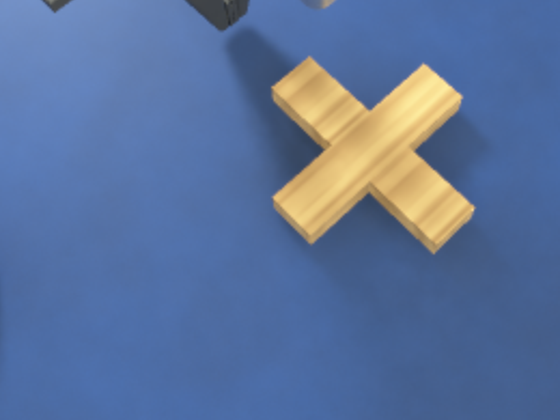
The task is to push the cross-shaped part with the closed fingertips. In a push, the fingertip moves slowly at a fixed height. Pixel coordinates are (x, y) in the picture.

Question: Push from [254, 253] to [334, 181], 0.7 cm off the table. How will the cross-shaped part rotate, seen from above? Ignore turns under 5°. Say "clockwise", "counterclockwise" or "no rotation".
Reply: no rotation
